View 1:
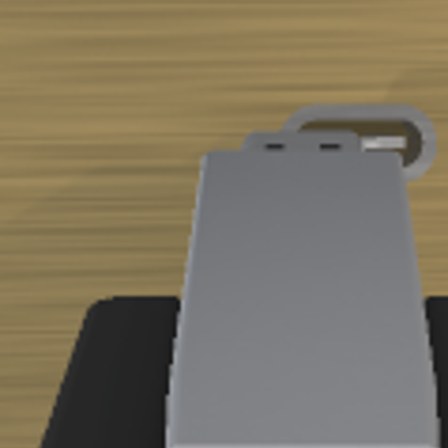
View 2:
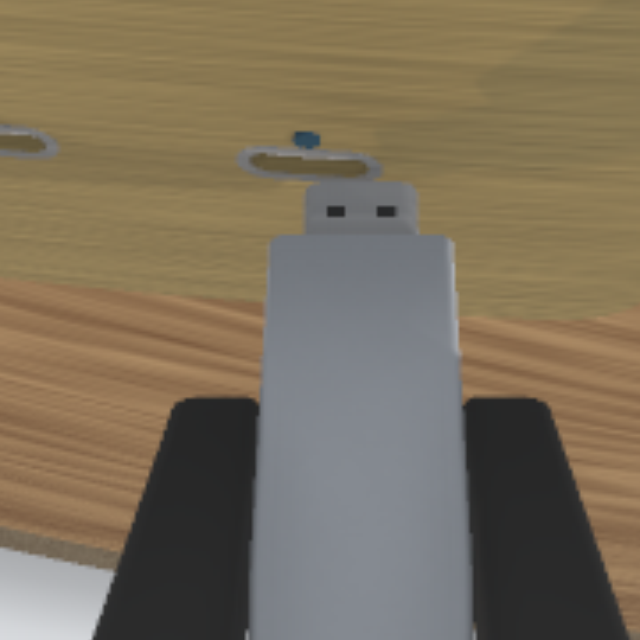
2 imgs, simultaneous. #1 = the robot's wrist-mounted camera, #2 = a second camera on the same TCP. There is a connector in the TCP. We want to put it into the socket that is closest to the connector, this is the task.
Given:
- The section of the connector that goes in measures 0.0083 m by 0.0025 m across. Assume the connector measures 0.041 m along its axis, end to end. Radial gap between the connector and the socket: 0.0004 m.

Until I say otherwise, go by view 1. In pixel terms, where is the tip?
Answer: (302, 146)

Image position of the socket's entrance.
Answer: (358, 143)

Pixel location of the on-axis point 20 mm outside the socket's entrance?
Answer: (395, 152)

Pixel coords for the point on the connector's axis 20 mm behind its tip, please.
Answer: (302, 284)

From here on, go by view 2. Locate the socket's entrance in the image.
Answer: (309, 165)

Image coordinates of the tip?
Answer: (361, 192)

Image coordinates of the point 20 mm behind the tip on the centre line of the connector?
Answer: (361, 402)

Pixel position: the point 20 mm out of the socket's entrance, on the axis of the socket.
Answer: (282, 418)

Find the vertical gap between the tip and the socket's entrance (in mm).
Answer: 2

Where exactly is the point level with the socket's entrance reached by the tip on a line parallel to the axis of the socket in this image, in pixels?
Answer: (363, 168)

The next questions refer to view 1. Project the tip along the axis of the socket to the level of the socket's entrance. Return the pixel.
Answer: (300, 146)

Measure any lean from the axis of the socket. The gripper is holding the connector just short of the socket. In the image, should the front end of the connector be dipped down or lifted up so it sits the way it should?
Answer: down

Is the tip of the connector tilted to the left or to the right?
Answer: The tip is tilted to the right.

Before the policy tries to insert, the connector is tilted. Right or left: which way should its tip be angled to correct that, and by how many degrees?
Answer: Left, 4 degrees

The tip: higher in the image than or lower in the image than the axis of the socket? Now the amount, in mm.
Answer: 0 mm

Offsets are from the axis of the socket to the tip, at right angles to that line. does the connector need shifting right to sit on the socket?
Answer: yes

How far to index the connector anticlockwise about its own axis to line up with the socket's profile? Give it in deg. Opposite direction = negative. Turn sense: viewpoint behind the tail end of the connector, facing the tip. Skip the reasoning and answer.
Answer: 0
